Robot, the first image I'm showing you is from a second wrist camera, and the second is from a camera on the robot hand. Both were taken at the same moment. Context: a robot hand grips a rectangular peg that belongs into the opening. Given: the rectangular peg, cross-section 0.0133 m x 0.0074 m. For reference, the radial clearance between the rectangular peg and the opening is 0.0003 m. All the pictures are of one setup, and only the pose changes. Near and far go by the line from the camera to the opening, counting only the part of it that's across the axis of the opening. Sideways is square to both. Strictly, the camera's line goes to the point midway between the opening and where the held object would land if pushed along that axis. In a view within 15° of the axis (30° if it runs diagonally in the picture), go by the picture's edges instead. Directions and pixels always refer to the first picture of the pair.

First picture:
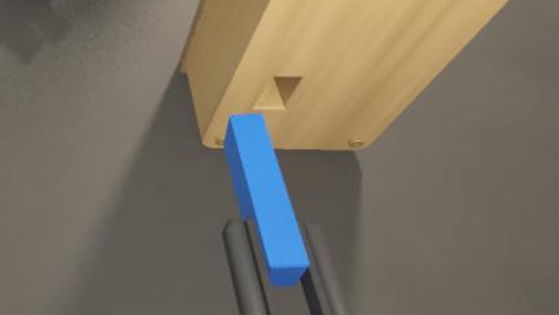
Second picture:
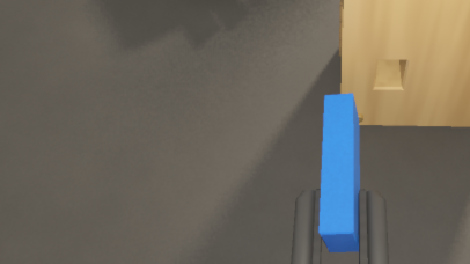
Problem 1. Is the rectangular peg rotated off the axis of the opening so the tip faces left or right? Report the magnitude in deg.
0.0°
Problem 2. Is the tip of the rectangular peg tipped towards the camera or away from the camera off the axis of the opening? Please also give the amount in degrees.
0.0°
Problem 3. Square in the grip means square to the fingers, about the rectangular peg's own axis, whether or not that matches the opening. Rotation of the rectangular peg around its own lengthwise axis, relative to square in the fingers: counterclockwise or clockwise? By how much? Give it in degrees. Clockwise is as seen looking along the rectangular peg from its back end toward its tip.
Counterclockwise, 8.4°

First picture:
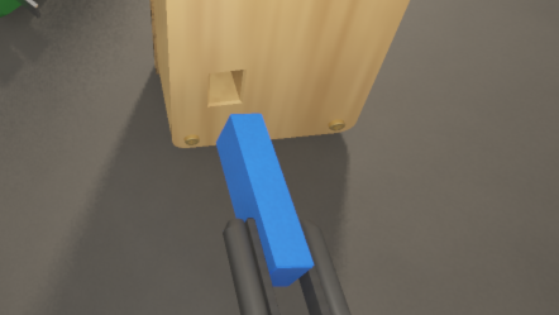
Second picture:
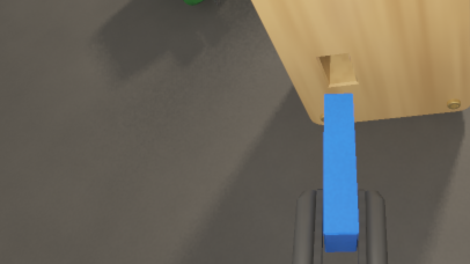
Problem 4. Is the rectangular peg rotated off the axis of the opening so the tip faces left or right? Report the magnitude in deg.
Left, 0.9°
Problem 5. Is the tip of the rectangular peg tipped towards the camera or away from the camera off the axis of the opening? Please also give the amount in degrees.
Towards, 1.4°
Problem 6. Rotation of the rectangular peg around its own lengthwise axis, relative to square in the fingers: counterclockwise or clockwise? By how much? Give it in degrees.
0.0°

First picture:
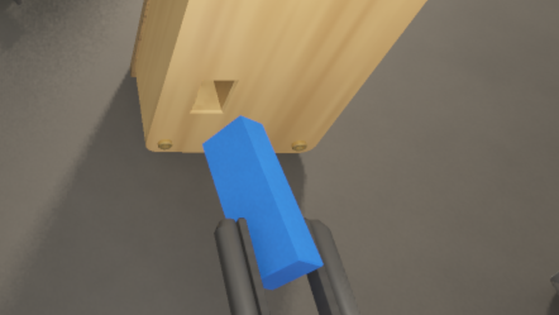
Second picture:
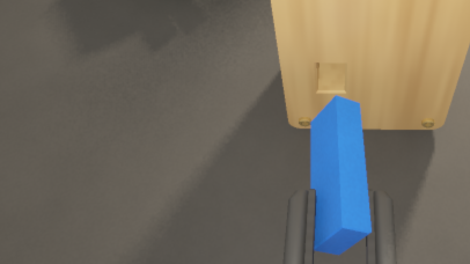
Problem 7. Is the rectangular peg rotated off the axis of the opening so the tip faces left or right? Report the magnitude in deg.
Left, 4.8°
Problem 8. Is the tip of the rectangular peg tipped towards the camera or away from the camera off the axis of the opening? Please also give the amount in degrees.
Away, 3.0°
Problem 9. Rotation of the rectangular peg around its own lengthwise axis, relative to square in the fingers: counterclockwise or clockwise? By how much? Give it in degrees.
Clockwise, 30.8°

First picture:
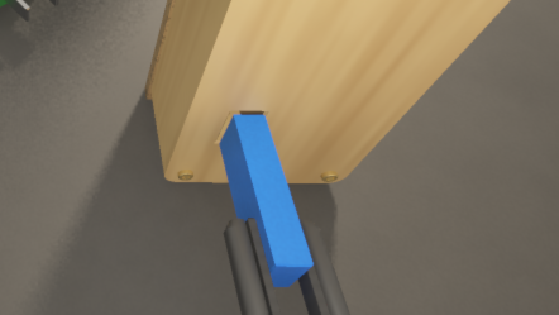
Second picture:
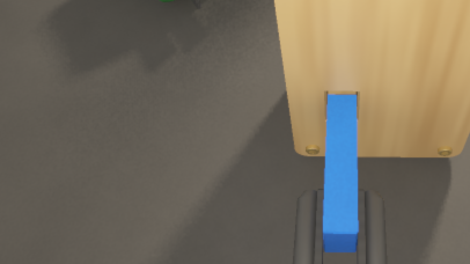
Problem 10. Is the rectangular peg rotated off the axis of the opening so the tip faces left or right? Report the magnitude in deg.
0.0°
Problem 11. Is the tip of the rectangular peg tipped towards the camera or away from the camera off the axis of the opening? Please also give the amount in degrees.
0.0°
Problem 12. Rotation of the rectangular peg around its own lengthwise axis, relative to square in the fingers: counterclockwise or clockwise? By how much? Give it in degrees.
0.0°
